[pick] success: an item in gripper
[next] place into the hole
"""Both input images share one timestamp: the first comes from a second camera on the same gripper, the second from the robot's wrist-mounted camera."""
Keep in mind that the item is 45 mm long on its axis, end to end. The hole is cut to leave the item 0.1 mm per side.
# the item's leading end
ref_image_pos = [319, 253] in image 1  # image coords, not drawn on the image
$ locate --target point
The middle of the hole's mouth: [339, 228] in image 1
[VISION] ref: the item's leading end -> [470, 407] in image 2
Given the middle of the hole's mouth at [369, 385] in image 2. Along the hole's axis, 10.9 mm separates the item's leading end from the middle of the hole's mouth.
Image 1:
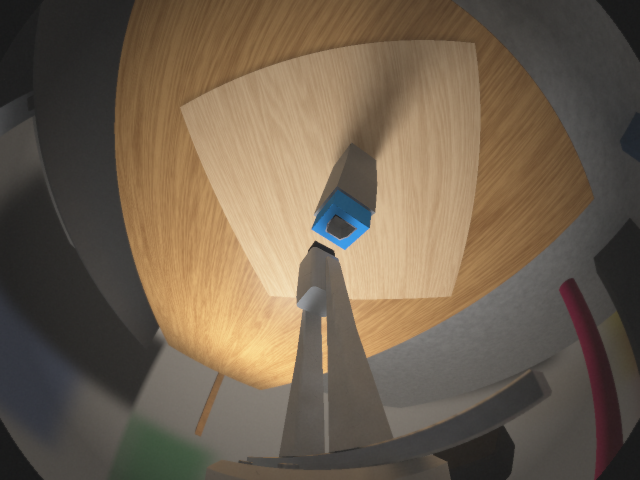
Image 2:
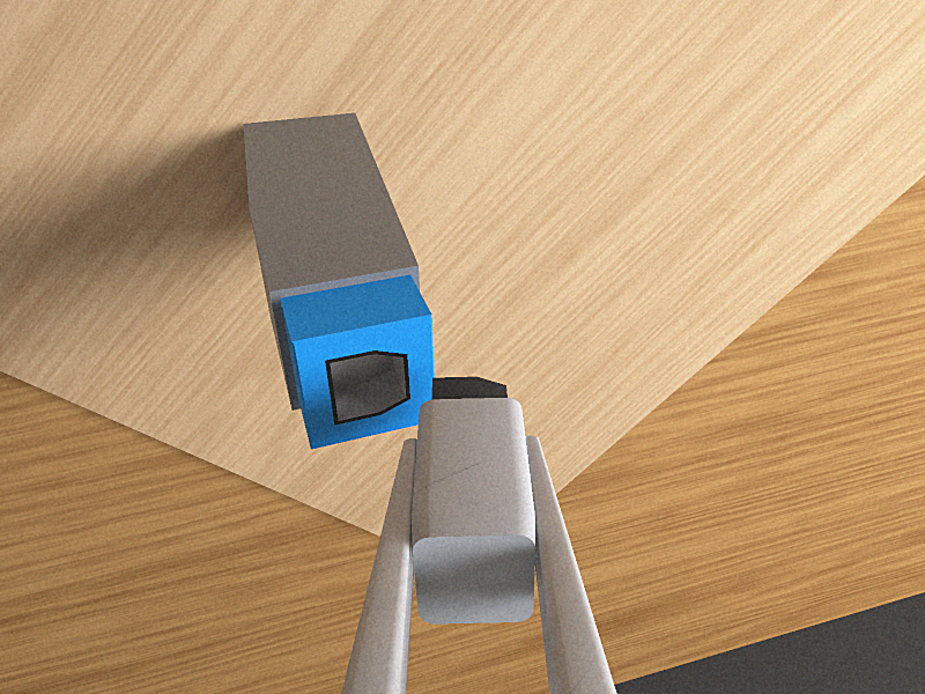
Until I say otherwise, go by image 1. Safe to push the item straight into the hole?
No. Tilt the item's back end 11° left and 15° away from the camera, pivoting on its tip. Move the item 8.1 mm right and 16.0 mm toward the camera. Then guide it straight in.
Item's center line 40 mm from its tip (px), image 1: [319, 296]
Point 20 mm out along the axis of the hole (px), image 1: [333, 250]
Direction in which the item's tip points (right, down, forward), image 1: [-0.01, -0.52, 0.85]
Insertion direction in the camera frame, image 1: [0.23, -0.67, 0.70]
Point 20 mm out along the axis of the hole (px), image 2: [394, 450]
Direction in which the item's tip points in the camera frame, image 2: [-0.01, -0.52, 0.85]
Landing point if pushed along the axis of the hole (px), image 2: [453, 375]
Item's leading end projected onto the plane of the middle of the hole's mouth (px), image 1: [322, 241]

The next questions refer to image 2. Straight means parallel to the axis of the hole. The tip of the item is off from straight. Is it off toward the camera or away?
away

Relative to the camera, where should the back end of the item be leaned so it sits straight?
Away from the camera

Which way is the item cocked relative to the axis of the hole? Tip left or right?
Right

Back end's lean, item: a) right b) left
b
